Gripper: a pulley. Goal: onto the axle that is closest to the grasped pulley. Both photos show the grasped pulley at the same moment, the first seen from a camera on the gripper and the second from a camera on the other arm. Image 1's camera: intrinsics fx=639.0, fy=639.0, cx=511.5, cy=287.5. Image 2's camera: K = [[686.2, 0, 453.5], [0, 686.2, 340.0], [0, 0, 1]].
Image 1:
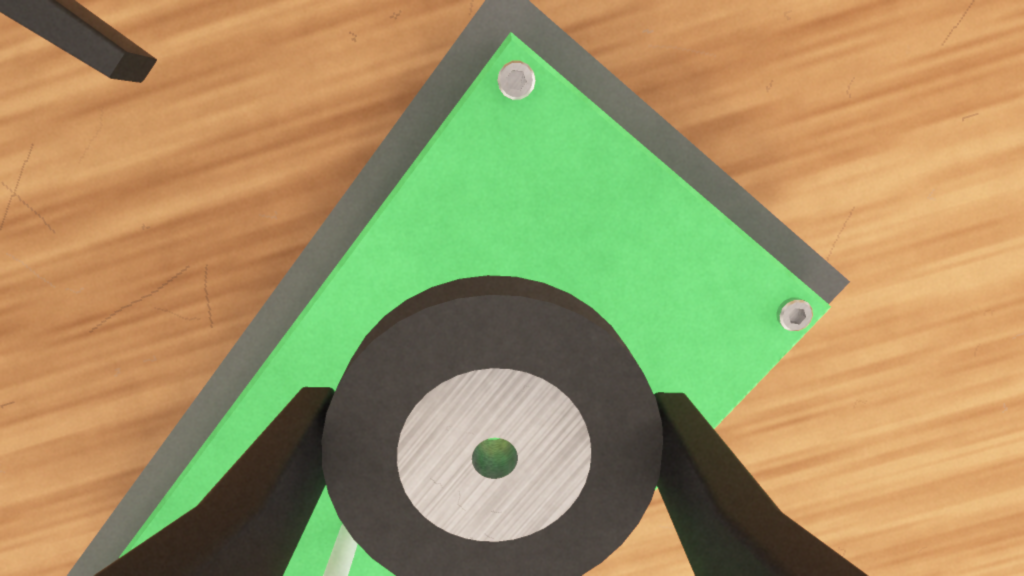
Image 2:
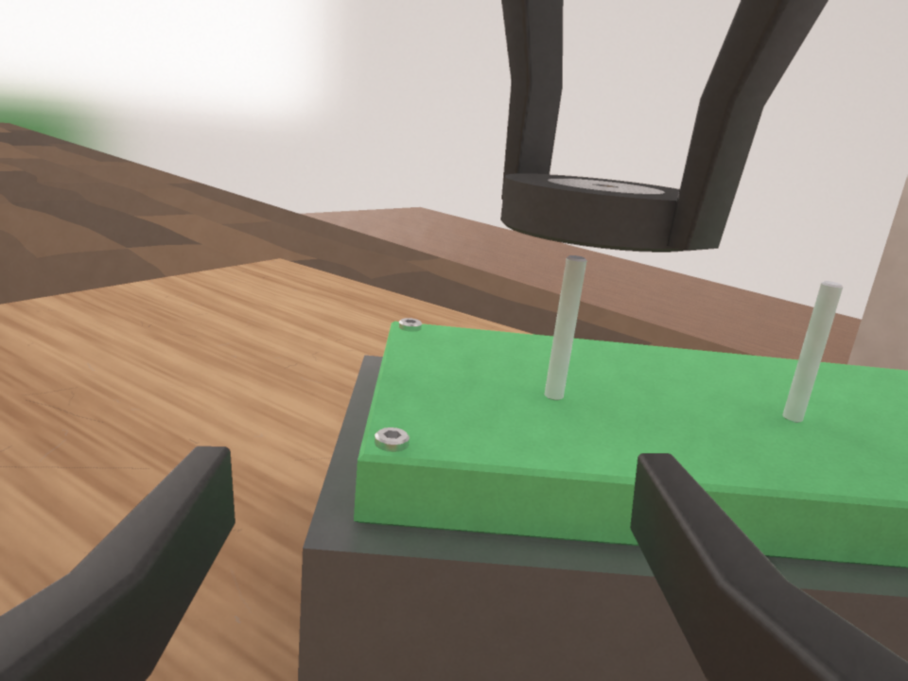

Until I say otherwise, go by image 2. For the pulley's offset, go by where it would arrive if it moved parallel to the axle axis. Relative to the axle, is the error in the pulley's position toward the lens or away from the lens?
Toward the lens
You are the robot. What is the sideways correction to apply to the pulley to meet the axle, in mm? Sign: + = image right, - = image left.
-3.3 mm
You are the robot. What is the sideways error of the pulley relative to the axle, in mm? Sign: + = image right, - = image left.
+3.3 mm
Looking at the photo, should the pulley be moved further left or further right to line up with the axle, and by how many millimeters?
Further left, 3.3 mm
